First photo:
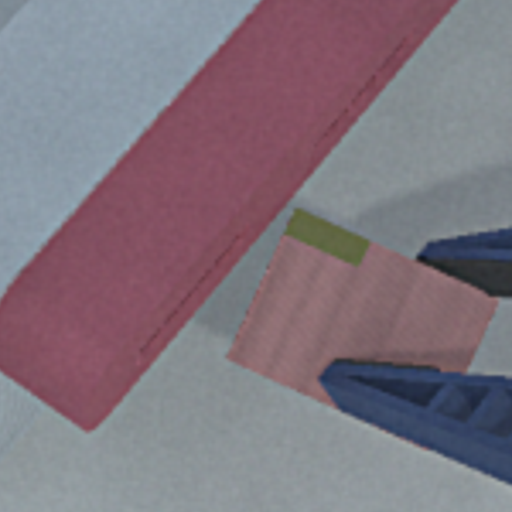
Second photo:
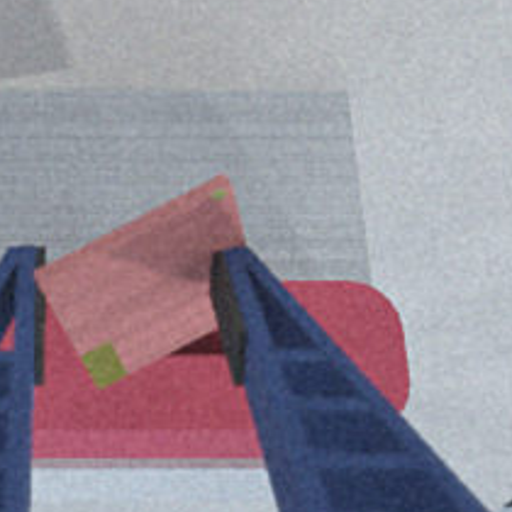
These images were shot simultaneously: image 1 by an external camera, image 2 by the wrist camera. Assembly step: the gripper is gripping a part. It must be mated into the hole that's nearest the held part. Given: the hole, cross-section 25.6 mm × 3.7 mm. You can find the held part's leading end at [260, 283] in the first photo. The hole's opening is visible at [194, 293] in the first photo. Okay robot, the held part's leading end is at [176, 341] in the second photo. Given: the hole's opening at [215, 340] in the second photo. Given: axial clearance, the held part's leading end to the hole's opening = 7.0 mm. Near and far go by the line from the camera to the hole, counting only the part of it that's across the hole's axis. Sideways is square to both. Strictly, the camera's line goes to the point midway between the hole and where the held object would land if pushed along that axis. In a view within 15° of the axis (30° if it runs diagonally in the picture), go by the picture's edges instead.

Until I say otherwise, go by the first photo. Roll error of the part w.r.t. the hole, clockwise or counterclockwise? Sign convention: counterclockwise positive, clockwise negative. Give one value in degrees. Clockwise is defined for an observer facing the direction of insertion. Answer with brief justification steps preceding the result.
Across its leading end, its midline runs from [225, 358] to [295, 207]
Matched to the hole, that would run from [229, 351] to [290, 216]
So it's rolled about 25° counterclockwise
=> 25
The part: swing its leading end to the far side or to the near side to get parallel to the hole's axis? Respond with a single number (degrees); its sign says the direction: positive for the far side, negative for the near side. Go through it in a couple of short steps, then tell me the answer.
If it were straight, the part would be seen about 79° from end-on
It's seen about 91° from end-on
Its tail end leans 91 - 79 = 12° to the far side, so its leading end points to the near side
=> 12
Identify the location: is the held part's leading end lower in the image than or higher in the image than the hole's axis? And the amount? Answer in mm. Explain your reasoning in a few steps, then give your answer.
Leading end at [260, 283], hole at [194, 293]
Gap along the axis ≈ 7.0 mm
Pushed straight in, it lands at [221, 256]
Its miss has a component of 45.6 px toward the top of the picture
Scale that way ≈ 6.94 px/mm
Offset = 45.6 / 6.94 = 6.6 mm
=> 6.6 mm higher
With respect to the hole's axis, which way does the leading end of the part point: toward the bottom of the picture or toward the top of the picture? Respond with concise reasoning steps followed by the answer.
Leading end at [260, 283]
30 mm back along its center line: [451, 370]
If it were straight, that would be at [433, 400]
The difference has a component of 35.7 px toward the top of the picture
At about 7.06 px/mm, that's 35.7 / 7.06 = 5.1 mm
Its tail end leans asin(5.1 / 30) = 10° that way, so its leading end points toward the bottom of the picture
=> Down
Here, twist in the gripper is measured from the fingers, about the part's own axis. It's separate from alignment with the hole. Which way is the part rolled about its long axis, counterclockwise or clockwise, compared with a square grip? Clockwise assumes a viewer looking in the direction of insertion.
Counterclockwise
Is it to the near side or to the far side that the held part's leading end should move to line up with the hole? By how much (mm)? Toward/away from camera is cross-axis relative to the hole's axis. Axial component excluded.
0.7 mm to the near side
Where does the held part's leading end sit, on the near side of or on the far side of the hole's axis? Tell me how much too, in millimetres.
0.7 mm to the far side
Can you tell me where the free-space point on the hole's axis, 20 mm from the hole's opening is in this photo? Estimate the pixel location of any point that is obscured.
[307, 370]
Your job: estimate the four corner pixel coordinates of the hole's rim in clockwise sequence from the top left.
[247, 226], [244, 238], [141, 360], [143, 349]
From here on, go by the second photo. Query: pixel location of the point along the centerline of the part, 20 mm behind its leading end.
[150, 275]
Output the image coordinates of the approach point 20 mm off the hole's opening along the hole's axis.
[235, 291]
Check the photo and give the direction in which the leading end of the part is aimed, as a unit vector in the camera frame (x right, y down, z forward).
[0.24, 0.52, 0.82]
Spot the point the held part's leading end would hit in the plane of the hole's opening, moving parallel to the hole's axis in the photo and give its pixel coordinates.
[171, 356]
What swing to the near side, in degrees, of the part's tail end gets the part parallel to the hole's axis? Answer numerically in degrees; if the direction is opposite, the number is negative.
0
